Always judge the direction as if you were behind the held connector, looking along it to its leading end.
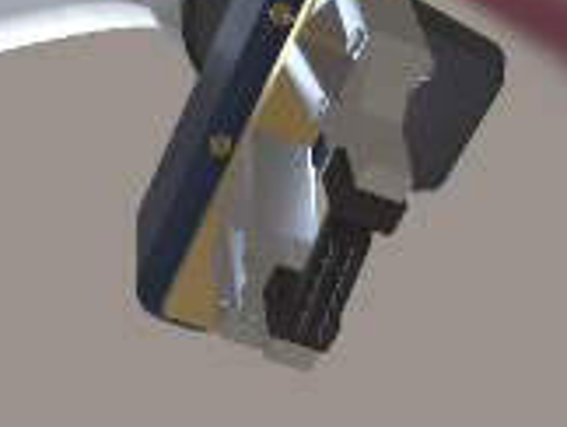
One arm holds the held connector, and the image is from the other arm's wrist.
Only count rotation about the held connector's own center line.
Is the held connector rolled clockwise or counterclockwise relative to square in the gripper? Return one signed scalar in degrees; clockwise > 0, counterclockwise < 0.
5.2
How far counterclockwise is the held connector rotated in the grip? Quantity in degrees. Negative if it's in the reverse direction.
-5.2
